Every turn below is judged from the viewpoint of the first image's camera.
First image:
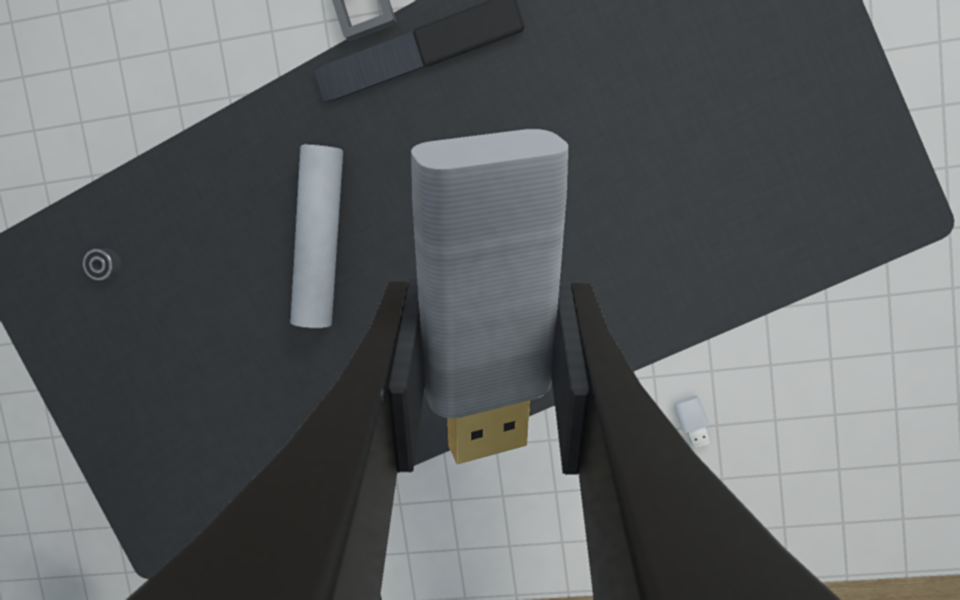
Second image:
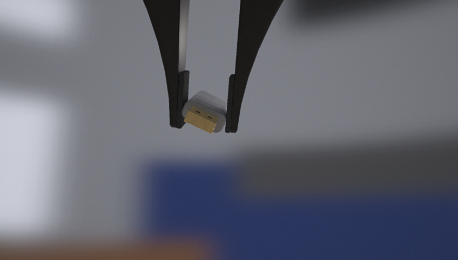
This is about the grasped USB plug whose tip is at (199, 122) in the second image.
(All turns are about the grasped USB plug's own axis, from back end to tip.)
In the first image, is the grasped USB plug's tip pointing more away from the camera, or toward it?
away

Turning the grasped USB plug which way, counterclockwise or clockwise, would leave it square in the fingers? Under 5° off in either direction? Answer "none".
clockwise
